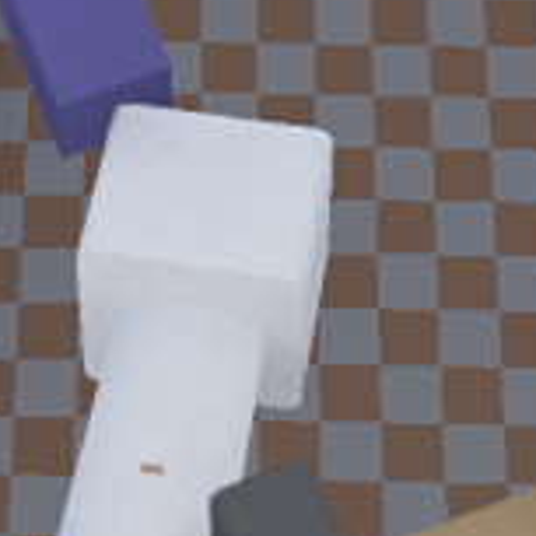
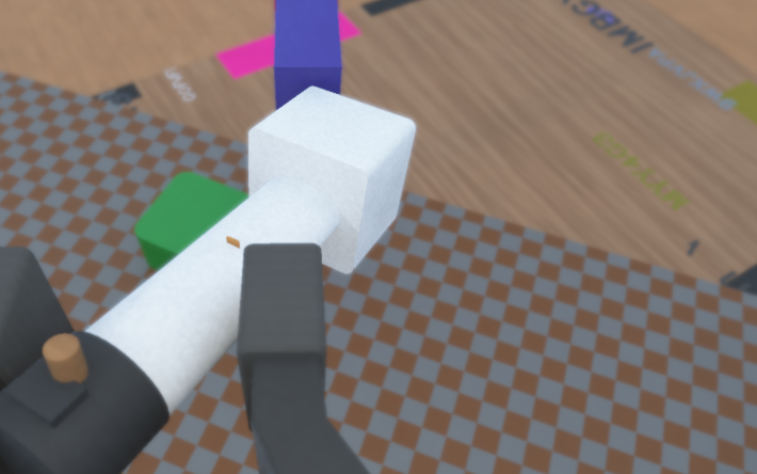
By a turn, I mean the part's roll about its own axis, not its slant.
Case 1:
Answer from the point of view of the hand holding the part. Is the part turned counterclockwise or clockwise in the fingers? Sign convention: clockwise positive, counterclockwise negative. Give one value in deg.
4
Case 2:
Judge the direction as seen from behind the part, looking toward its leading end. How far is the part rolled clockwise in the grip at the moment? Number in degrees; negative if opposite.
4
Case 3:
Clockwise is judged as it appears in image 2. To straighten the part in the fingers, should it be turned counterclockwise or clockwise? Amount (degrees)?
counterclockwise, 4 deg
